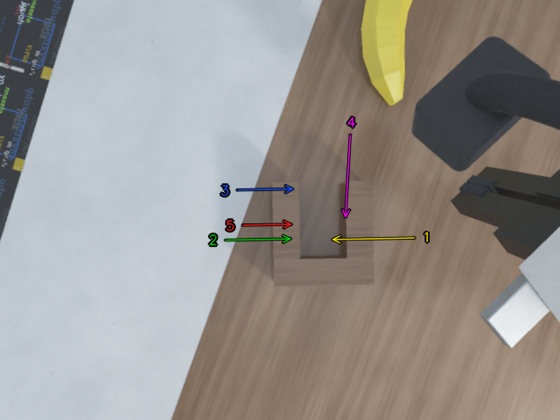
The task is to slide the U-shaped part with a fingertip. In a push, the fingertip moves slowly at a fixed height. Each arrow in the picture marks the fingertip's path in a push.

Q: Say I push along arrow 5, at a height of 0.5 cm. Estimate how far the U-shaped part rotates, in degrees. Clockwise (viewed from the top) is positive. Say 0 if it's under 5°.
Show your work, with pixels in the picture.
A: The push goes from (242, 225) to (290, 224).
In the picture, it goes mostly right.
The center of mass is at (321, 239).
The push's line passes above the center of mass.
Pushing right, above the center of mass, turns it clockwise.
Answer: 18
